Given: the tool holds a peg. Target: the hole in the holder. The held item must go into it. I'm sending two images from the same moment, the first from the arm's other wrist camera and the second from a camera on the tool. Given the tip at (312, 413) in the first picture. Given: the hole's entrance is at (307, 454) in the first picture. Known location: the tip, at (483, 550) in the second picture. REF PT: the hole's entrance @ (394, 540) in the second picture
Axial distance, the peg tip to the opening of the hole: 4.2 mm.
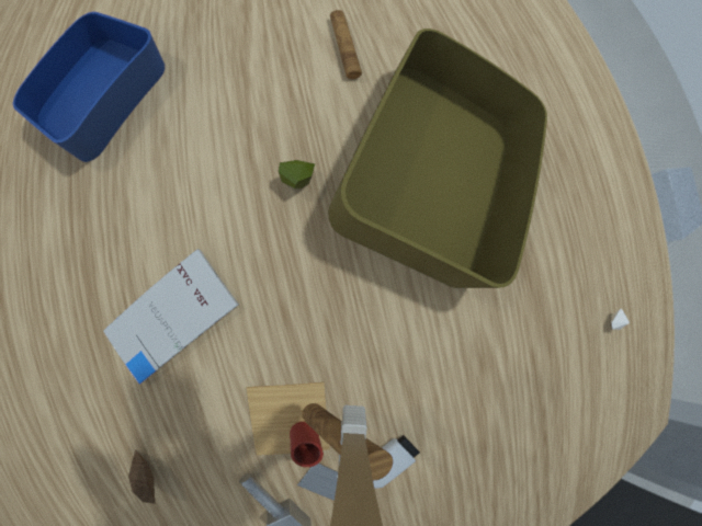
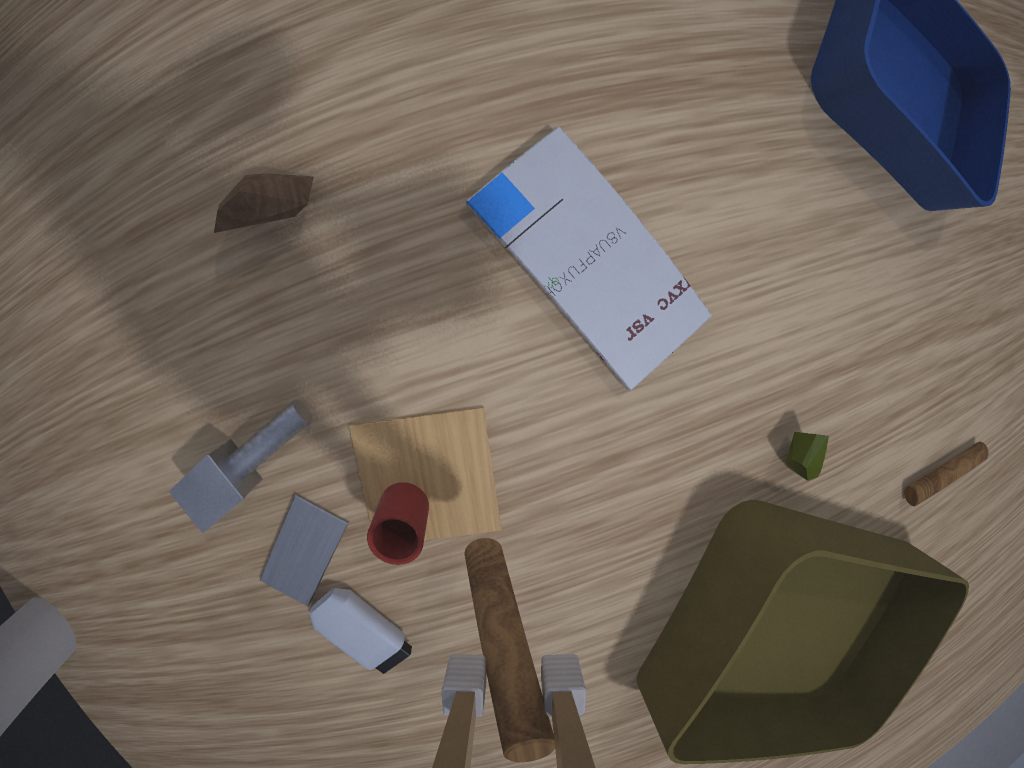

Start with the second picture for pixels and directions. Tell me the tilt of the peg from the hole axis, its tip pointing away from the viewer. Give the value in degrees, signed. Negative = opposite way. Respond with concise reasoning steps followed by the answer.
Tip at (483, 550)
50 mm back along its center line: (509, 666)
If it were straight, that would be at (489, 640)
The difference has a component of 28.8 px away from the viewer
At about 2.69 px/mm, that's 28.8 / 2.69 = 10.7 mm
Its back end leans asin(10.7 / 50) = 12° that way, so its tip points toward the viewer
Answer: -12
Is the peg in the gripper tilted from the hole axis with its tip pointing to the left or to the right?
left
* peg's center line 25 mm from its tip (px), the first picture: (327, 426)
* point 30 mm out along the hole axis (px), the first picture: (311, 480)
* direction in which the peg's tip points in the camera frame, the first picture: [-0.42, 0.16, 0.89]
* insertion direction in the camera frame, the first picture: [-0.20, 0.07, 0.98]
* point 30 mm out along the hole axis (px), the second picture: (382, 586)
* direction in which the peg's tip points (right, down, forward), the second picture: [-0.19, -0.41, 0.89]
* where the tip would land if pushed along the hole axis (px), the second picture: (482, 545)
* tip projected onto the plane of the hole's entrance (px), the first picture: (311, 410)
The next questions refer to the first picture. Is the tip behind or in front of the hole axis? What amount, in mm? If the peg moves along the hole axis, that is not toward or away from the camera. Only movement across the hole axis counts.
in front, 30.5 mm
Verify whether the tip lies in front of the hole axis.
yes
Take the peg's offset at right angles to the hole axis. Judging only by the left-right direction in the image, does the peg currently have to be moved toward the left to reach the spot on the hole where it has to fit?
Yes
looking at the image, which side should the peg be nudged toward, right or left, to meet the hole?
left
